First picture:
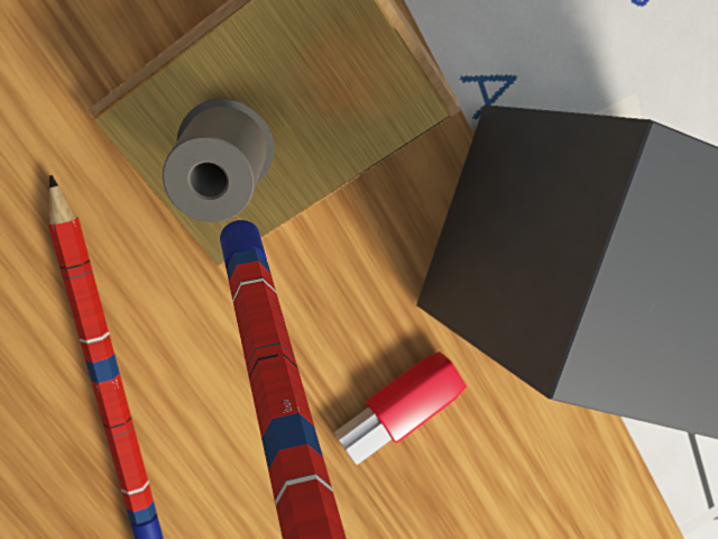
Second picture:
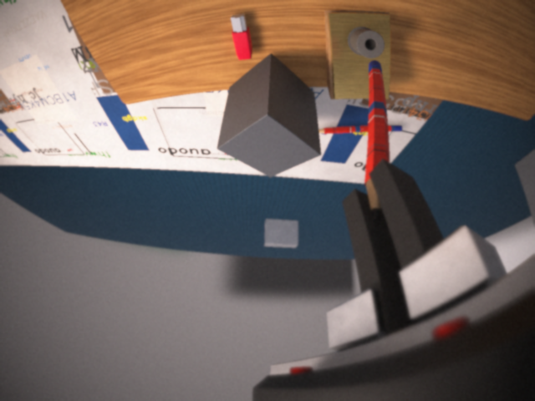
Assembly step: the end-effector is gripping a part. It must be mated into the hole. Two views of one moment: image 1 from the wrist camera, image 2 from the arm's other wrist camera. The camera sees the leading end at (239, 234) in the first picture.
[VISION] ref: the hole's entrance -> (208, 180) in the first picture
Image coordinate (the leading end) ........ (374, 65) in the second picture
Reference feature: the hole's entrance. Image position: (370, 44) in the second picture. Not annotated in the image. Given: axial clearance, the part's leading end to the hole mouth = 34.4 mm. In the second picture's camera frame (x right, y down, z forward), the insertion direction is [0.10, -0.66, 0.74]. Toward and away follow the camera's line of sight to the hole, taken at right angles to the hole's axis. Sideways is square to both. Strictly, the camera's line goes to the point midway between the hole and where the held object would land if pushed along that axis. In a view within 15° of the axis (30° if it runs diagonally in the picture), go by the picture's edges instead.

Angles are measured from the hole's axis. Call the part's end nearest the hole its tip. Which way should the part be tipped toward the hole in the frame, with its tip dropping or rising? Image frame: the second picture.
dropping
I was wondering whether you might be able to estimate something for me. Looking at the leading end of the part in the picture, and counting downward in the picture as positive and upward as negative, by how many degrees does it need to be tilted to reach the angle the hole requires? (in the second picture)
+14°
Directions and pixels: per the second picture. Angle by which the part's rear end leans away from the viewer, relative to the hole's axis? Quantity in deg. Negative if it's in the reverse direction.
-9
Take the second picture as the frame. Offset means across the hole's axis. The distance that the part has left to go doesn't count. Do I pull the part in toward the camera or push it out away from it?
Push it out away from the camera, 1.1 mm.
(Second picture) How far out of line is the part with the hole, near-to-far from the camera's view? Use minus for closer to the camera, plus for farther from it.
-1.1 mm
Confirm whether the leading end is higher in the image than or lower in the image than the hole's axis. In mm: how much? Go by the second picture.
13.3 mm lower
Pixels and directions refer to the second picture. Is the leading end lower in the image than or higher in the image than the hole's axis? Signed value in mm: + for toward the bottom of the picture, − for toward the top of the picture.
+13.3
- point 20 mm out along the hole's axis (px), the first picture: (192, 211)
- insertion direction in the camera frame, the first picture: [0.02, -0.45, 0.89]
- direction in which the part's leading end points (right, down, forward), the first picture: [-0.24, -0.55, 0.80]
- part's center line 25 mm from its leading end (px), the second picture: (376, 79)
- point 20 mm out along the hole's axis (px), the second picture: (378, 47)
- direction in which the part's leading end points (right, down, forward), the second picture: [0.33, -0.75, 0.57]
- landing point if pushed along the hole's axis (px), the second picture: (362, 57)
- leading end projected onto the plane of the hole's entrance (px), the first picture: (259, 179)
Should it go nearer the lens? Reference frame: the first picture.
No
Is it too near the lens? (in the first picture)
Yes
